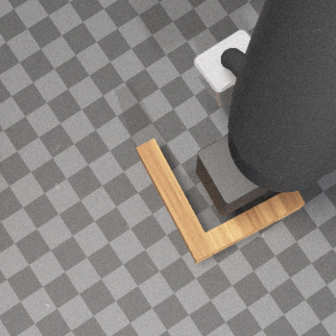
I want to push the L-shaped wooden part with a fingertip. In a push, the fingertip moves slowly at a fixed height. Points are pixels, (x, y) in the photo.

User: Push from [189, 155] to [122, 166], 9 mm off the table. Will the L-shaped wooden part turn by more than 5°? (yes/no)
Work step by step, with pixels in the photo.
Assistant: In the photo, it goes mostly left.
The center of mass is at [209, 210].
The push's line passes above the center of mass.
Pushing left, above the center of mass, turns it counterclockwise.
Answer: yes
